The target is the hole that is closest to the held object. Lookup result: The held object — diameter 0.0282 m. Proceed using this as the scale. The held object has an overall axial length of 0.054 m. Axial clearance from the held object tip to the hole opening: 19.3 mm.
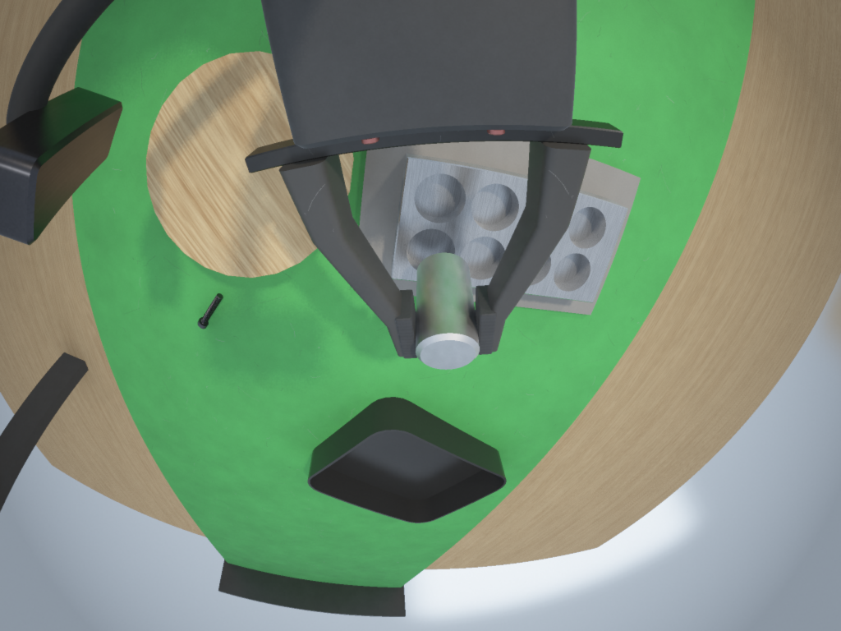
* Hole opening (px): (430, 251)
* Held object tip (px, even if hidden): (443, 270)
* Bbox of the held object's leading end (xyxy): [420, 253, 465, 285]
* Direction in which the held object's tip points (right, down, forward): [0.00, -0.78, 0.63]
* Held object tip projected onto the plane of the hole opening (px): (438, 256)
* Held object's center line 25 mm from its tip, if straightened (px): (449, 292)
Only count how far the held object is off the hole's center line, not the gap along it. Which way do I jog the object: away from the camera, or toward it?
toward
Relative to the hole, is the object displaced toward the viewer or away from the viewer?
Away from the viewer
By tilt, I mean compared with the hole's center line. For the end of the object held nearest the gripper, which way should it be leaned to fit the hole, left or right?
right
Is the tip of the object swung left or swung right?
It's swung right.
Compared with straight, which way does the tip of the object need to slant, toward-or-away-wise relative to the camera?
Away from the camera
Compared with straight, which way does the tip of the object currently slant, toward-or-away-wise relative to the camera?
Toward the camera
